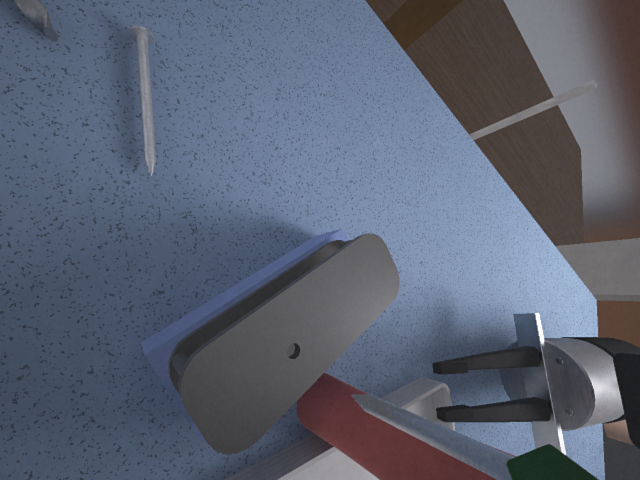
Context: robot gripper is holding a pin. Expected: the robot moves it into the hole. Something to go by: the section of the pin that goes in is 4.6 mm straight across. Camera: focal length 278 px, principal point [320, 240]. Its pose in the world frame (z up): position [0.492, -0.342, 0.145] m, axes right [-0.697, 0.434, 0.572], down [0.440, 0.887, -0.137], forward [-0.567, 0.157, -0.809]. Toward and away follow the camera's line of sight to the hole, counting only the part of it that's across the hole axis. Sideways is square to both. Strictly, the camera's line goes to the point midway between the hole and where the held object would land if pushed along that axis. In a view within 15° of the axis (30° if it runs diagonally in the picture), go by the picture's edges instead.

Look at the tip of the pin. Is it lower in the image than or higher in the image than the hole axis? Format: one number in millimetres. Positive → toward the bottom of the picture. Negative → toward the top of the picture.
5.3
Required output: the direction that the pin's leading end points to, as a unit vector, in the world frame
[0.00, 0.00, -1.00]
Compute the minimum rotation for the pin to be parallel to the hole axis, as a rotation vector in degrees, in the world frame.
[0, 0, 0]
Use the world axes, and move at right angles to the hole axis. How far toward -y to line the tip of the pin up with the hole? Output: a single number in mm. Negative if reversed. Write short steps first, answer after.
Move toward the bottom of the picture ≈ -5.3 mm, along [0.85, 0.53, 0.00]
Move away from the viewer ≈ -11.5 mm, along [-0.53, 0.85, 0.00]
y: -5.3 × 0.53 + -11.5 × 0.85 = -12.6 mm
Answer: 12.6
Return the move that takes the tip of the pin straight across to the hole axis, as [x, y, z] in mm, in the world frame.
[1.6, -12.6, 0.0]
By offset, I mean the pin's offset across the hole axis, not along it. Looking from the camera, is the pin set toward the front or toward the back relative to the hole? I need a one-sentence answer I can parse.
It is set toward the back.
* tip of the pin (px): [352, 395]
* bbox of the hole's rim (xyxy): [287, 343, 300, 359]
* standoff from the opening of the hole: 22.2 mm
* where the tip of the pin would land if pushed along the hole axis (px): [312, 376]
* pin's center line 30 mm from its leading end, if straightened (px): [444, 439]
